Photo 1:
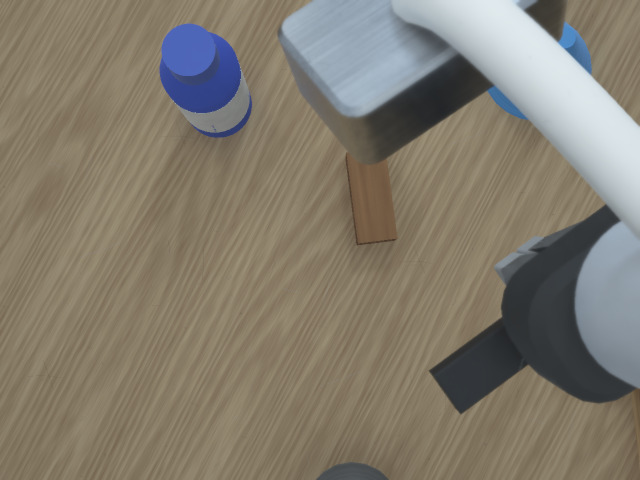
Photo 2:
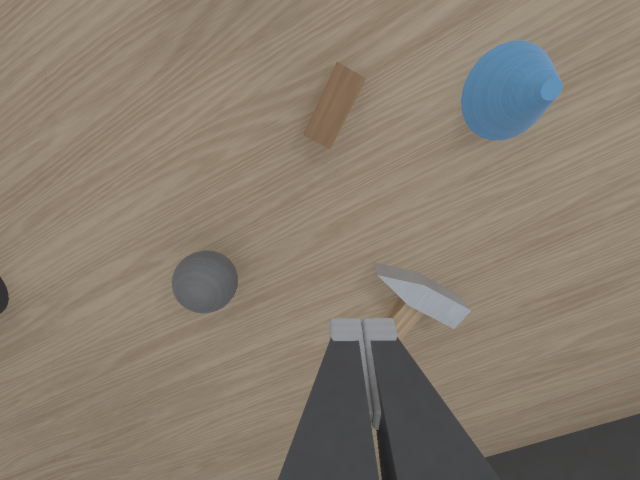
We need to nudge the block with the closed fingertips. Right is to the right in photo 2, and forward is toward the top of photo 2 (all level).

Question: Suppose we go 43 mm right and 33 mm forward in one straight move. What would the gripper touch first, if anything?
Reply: Nothing
